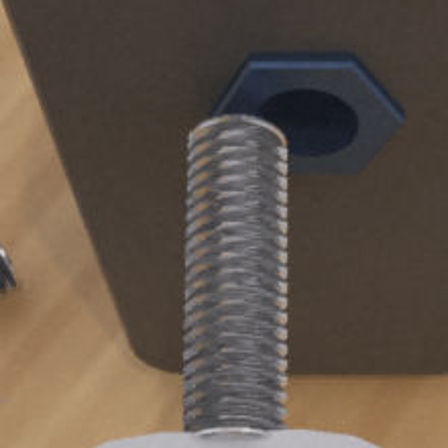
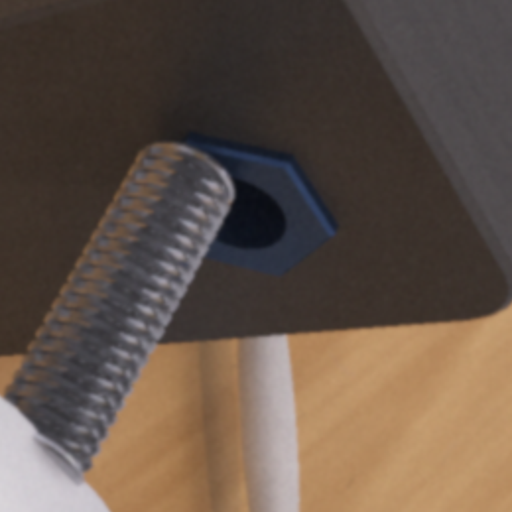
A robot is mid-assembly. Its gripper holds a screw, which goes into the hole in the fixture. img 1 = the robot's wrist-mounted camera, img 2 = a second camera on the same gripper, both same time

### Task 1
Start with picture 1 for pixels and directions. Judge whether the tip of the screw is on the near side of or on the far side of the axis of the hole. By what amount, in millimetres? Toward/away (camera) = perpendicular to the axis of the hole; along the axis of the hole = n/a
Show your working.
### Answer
Picture 1: tip at (237, 139), hole at (307, 123)
Picture 2: tip at (187, 174), hole at (234, 213)
Let g be the gap along the axis, d the offset away from picture 1's camera, and s the offset to the right in picture 1
s ≈ -6.8 mm
In picture 1 it looks 1.9 mm out along the axis: 0.78 g + 0.63 d + 0.02 s = 1.9
In picture 2 it looks -5.4 mm across the axis (right is positive): -0.8 d + 0.59 s = -5.4
Solving: g = 1.2 mm, d = 1.7 mm
Answer: 1.7 mm to the far side

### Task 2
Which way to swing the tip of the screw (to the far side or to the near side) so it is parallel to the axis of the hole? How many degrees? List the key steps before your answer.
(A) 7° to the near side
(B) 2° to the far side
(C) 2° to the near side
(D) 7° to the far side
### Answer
If it were straight, the screw would be seen about 52° from end-on
It's seen about 59° from end-on
Its back end leans 59 - 52 = 7° to the far side, so its tip points to the near side
Answer: D

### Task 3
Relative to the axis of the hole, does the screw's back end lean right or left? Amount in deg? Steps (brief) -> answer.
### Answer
Tip at (237, 139)
30 mm back along its center line: (234, 423)
If it were straight, that would be at (220, 407)
The difference has a component of 13.8 px right
At about 11.01 px/mm, that's 13.8 / 11.01 = 1.3 mm
Its back end leans asin(1.3 / 30) = 2° that way, so its tip points left
Answer: 2° right

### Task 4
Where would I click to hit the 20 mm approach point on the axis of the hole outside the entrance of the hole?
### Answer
(300, 296)

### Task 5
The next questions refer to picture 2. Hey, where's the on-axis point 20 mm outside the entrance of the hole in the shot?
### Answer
(165, 376)

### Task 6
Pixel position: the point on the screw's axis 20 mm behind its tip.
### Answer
(94, 342)

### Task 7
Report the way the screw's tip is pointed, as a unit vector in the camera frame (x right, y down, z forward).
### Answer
[0.48, -0.78, 0.41]

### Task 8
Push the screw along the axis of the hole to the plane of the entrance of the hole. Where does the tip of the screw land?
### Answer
(191, 165)

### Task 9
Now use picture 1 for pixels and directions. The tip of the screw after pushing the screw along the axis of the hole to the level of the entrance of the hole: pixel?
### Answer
(238, 129)

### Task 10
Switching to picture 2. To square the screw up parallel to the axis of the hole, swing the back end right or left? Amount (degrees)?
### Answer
4° right

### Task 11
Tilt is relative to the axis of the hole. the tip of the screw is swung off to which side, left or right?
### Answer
right

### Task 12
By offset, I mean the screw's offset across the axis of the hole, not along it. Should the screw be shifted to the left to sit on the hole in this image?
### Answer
No

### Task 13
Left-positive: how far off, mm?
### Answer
5.5 mm

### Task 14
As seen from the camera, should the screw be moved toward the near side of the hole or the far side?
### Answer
far

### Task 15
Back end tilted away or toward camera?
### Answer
away

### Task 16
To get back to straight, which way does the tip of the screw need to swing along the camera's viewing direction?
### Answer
Away from the camera
